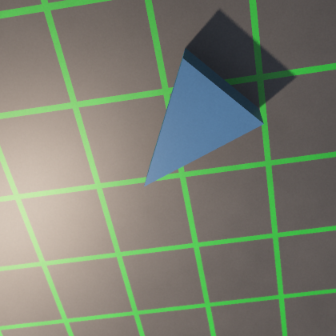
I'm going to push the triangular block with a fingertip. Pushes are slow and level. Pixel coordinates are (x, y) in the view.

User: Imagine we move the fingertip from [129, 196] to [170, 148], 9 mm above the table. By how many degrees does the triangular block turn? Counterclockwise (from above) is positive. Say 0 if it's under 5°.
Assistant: 0
